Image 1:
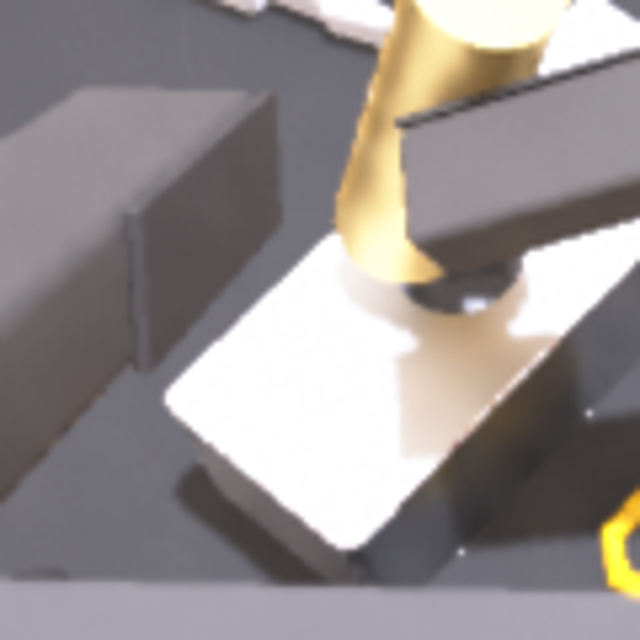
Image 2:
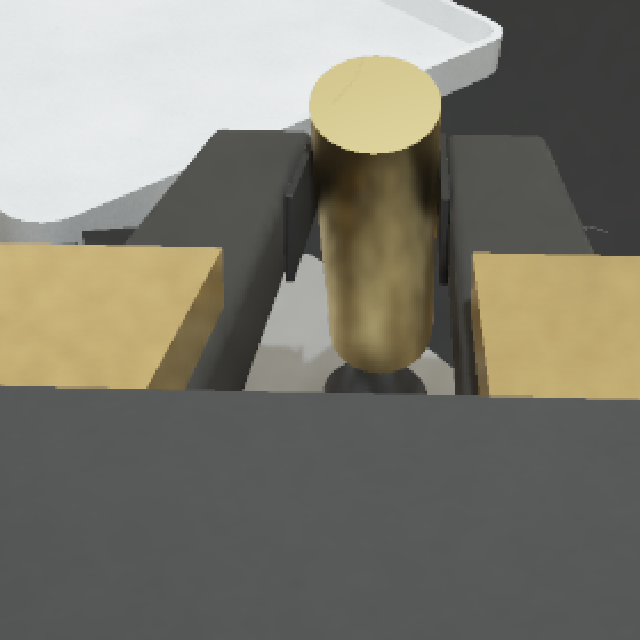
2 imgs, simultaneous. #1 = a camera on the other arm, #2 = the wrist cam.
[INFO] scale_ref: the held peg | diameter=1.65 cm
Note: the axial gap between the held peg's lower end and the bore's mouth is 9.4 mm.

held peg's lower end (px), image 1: (403,222)
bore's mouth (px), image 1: (458,254)
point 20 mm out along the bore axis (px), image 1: (432,169)
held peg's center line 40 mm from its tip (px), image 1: (464,48)
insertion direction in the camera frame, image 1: [0.02, 0.52, 0.86]
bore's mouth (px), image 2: (375,393)
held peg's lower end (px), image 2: (380,327)
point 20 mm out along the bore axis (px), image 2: (385,296)
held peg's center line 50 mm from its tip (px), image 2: (375,121)
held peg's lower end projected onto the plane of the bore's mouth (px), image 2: (376,371)
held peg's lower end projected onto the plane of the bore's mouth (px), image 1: (416,261)
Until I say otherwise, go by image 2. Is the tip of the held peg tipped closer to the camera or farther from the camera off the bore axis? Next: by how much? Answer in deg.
farther, 19°
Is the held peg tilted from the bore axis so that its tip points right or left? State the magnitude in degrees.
right, 4°
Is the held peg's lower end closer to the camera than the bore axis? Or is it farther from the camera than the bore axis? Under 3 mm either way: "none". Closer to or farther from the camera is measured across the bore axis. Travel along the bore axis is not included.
farther
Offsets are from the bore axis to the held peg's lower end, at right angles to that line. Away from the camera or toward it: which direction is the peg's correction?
Toward the camera.
